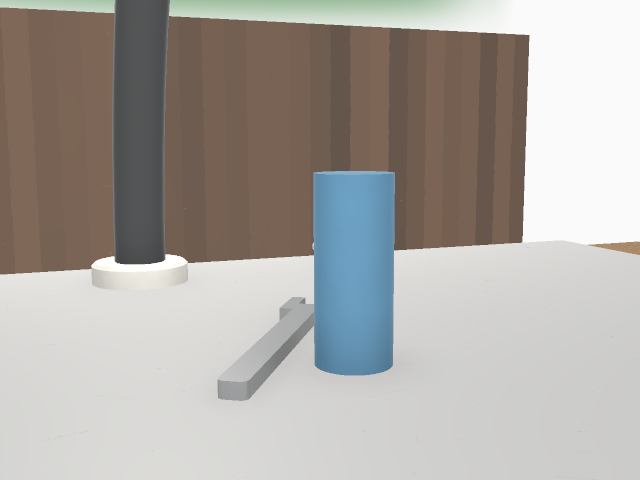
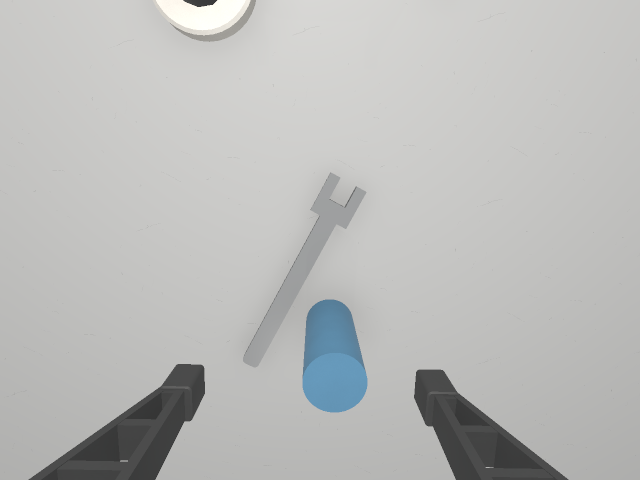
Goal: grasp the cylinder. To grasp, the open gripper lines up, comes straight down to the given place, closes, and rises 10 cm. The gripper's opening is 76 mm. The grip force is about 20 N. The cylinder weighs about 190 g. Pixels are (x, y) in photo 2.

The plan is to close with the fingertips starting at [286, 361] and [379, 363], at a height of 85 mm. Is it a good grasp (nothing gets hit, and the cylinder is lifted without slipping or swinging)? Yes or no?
Yes
